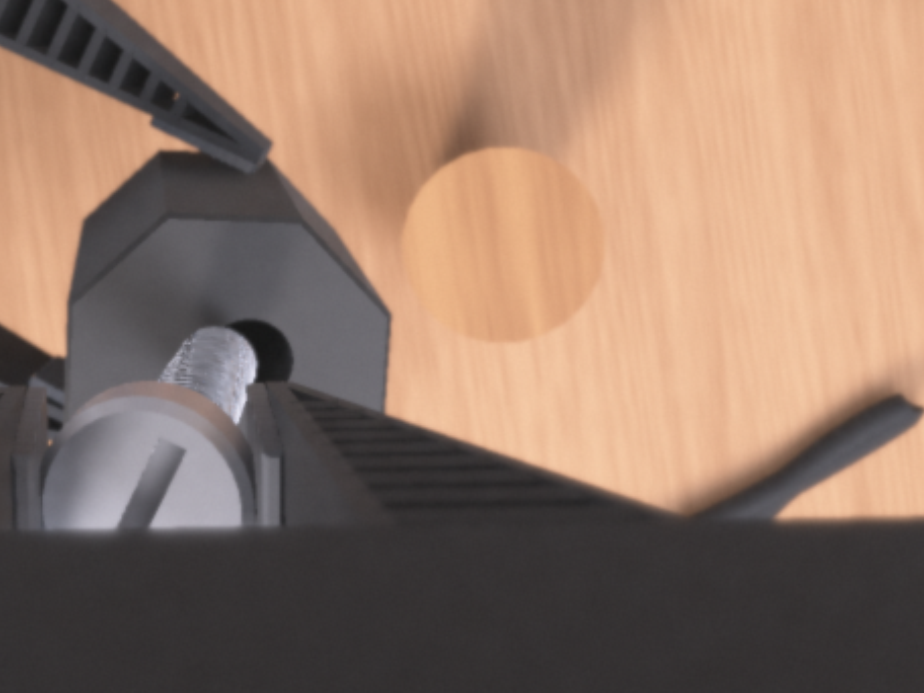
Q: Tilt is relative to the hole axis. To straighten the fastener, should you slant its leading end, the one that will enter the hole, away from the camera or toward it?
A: toward

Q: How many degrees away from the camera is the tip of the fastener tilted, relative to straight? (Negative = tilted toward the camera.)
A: 8°

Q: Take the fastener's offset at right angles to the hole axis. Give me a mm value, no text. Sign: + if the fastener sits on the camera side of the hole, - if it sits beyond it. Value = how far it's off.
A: 1.7

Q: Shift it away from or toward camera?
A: Away

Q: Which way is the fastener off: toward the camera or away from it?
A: Toward the camera, 1.7 mm.

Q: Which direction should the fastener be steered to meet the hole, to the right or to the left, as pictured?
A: It should be steered to the right.

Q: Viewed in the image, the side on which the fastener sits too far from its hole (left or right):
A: Left

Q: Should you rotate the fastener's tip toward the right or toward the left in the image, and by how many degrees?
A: Toward the left, 8°

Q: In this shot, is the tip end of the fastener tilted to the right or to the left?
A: It's tilted to the right.

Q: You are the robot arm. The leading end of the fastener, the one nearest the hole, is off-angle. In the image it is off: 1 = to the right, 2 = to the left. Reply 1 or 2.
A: 1
